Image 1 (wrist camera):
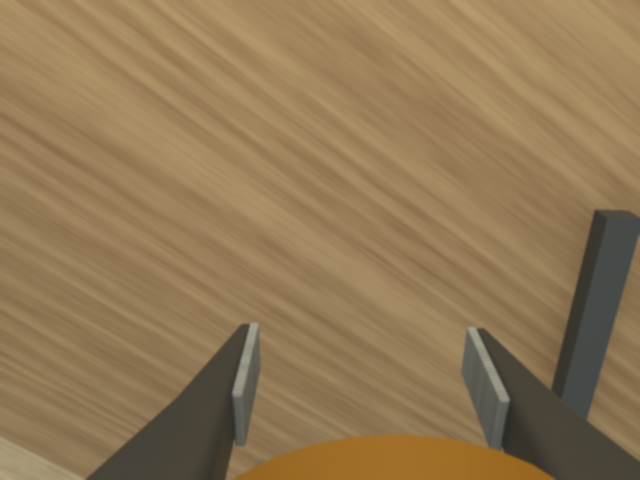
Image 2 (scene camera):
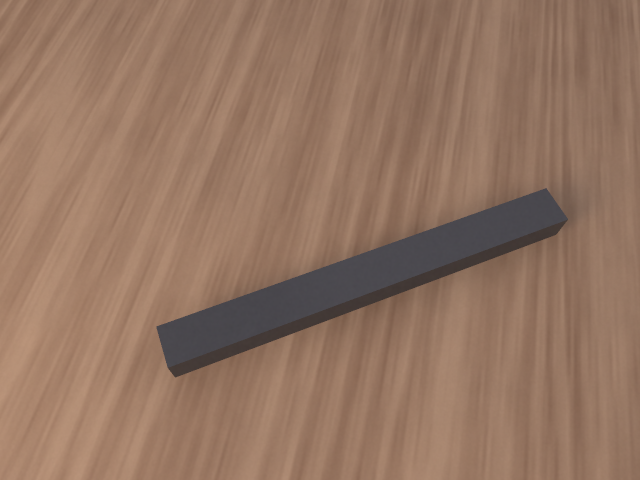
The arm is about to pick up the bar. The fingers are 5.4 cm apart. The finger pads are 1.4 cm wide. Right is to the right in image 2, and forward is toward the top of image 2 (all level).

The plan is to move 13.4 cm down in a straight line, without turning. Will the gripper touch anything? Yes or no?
Yes
